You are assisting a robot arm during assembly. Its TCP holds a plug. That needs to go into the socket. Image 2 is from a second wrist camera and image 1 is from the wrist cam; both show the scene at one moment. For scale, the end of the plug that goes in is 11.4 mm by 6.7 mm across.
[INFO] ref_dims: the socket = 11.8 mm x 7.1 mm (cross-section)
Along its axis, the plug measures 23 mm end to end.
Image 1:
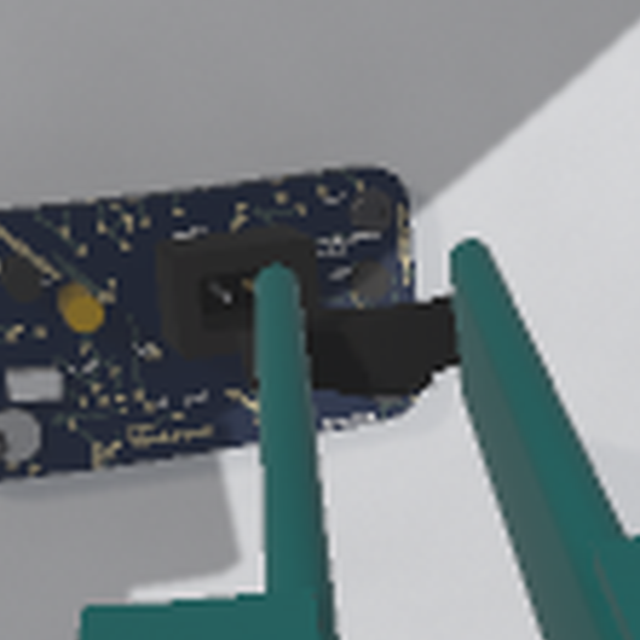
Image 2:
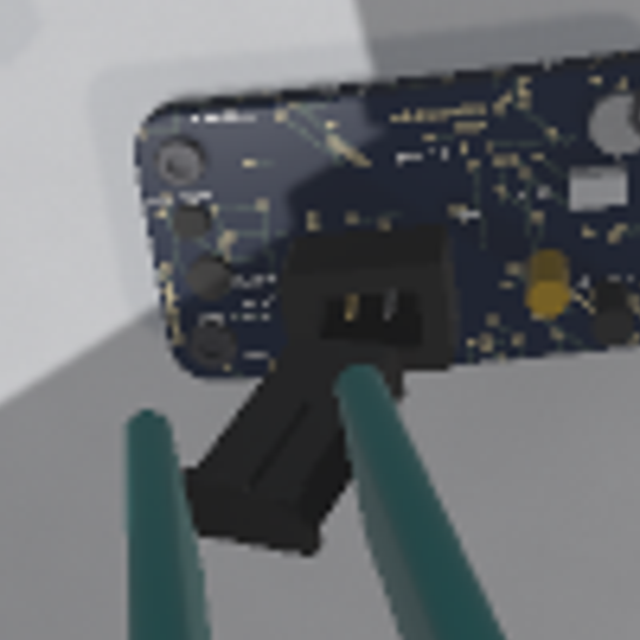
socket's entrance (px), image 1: (248, 298)
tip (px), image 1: (282, 348)
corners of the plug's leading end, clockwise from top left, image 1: (234, 332), (316, 308), (328, 364), (247, 390)
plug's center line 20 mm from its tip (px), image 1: (398, 345)
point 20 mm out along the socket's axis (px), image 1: (298, 337)
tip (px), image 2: (350, 363)
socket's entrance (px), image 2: (366, 323)
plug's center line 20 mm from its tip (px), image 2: (255, 500)
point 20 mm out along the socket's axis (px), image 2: (345, 420)
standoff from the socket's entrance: 13.8 mm
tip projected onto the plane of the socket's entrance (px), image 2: (364, 300)
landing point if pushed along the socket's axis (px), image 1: (249, 321)
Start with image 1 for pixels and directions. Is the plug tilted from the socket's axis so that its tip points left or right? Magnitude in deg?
left, 19°
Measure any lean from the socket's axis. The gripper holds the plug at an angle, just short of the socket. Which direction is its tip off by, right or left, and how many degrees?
Left, 19 degrees
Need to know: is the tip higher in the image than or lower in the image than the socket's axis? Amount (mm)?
lower, 2.9 mm
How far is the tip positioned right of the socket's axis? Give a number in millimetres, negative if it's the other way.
0.1
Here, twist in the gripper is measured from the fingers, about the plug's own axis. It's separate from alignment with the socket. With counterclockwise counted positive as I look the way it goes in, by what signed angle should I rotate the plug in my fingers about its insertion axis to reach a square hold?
-7°
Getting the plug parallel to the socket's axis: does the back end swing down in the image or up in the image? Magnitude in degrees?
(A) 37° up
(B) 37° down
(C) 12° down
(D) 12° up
C
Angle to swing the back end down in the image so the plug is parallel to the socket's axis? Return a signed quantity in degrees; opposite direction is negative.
12
